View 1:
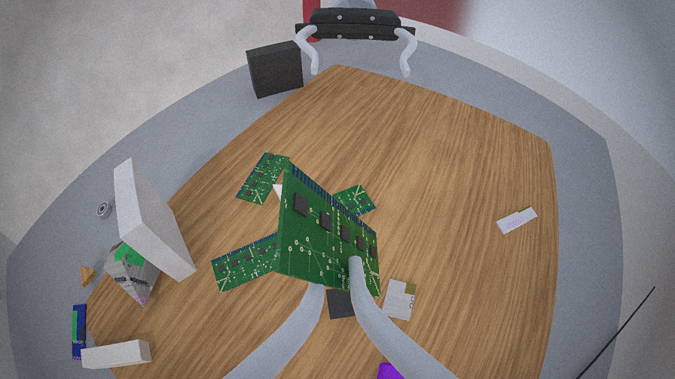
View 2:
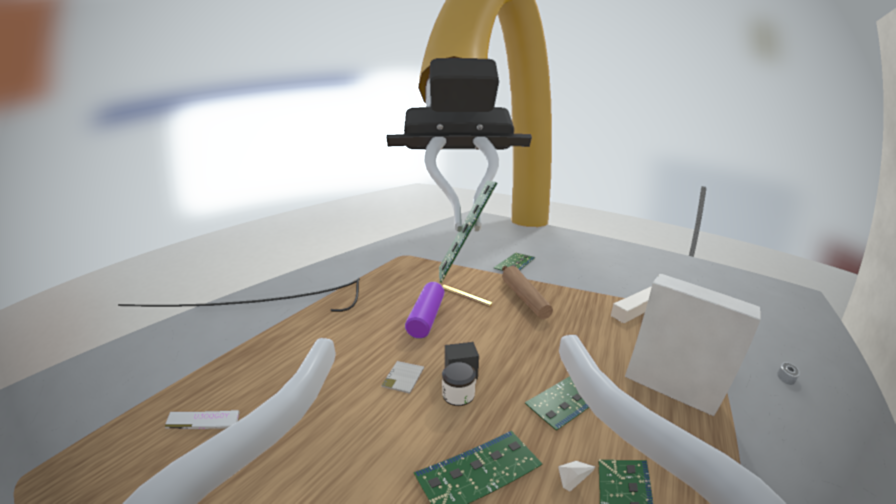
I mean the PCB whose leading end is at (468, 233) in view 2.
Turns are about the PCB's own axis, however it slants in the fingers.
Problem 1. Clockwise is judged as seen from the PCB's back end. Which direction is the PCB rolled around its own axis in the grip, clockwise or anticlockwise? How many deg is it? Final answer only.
29 degrees anticlockwise
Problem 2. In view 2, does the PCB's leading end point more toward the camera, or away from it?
Toward
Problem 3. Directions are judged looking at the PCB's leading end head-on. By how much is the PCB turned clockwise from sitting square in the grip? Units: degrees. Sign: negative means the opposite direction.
29
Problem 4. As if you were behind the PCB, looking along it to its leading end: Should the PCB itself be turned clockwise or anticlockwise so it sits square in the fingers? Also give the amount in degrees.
29 degrees clockwise
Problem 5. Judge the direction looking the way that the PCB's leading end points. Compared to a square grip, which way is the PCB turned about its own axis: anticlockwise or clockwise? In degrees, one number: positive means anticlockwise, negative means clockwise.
29
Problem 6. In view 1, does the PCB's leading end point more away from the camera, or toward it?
Away
